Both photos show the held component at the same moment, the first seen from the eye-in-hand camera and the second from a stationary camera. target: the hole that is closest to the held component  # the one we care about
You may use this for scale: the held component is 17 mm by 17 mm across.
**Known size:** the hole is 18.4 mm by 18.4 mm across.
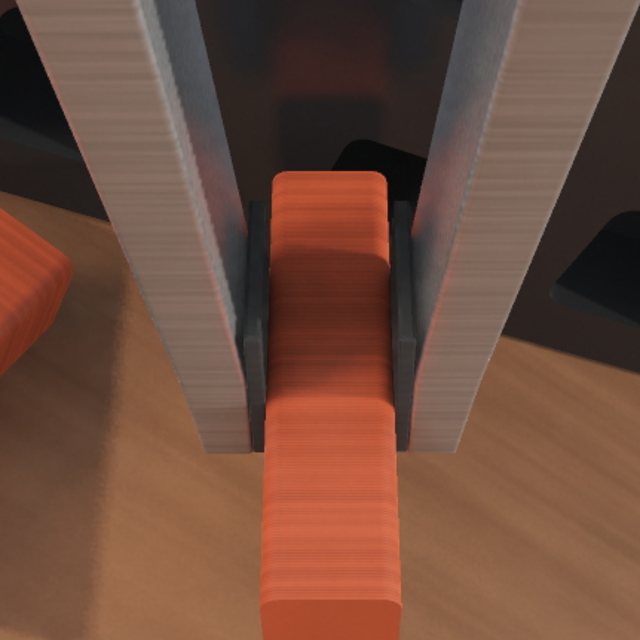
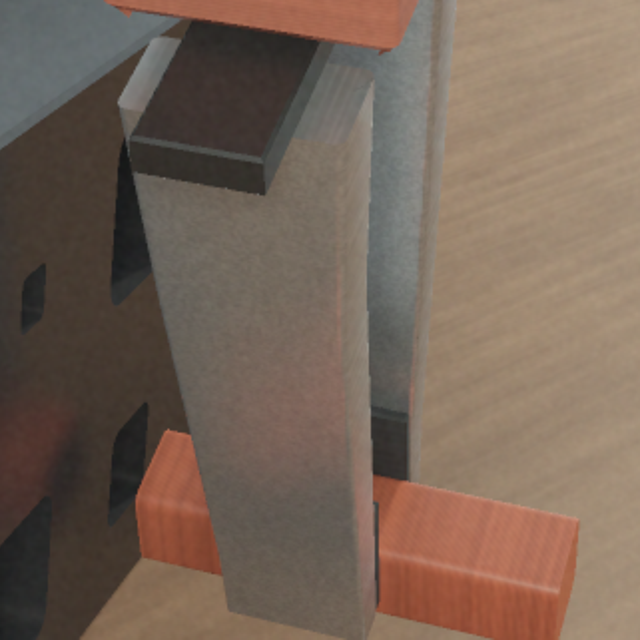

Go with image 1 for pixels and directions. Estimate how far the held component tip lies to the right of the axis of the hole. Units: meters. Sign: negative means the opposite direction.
-0.0081
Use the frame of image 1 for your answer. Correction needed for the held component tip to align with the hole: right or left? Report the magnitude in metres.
right, 0.0081 m
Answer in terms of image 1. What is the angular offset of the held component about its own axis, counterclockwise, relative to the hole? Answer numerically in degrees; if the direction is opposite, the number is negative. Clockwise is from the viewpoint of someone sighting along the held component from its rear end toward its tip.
24
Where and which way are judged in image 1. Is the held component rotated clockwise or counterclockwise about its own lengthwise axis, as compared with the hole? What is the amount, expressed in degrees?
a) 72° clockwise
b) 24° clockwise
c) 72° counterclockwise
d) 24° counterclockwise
d
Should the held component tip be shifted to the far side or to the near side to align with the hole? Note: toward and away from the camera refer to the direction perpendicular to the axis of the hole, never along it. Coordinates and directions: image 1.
far side
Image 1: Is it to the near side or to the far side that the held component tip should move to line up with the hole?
far side
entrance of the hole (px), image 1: (381, 191)
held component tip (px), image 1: (329, 211)
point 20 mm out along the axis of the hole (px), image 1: (384, 287)
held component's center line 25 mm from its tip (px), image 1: (329, 340)
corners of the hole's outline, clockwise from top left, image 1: (352, 134), (459, 169), (407, 243), (305, 212)
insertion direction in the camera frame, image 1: [-0.01, -0.83, 0.55]
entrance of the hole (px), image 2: (128, 463)
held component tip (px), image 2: (155, 493)
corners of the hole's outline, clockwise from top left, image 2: (149, 396), (142, 488), (106, 533), (113, 437)
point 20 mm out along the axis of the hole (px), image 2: (236, 487)
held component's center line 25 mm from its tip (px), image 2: (295, 525)
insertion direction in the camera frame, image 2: [-0.94, -0.17, 0.29]
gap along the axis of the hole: 0.0082 m
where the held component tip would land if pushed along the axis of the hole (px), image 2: (110, 483)
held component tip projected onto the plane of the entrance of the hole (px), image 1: (329, 172)
